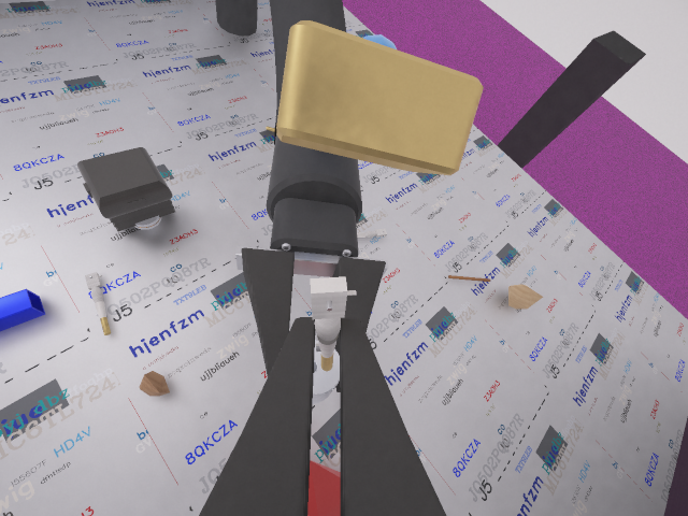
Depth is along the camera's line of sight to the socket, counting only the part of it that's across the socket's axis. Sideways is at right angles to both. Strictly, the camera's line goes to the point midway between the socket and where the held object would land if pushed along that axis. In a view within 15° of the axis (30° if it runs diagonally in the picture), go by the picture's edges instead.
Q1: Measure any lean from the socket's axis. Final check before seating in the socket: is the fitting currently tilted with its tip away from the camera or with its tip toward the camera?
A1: It is tilted with its tip 4° away from the camera.
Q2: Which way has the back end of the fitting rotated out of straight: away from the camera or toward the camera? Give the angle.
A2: Toward the camera, 4°
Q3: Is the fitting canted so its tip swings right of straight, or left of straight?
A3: Right
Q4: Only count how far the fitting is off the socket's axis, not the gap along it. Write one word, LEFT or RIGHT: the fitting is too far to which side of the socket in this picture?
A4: RIGHT
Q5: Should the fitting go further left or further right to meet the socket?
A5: left
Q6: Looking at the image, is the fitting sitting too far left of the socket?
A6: No
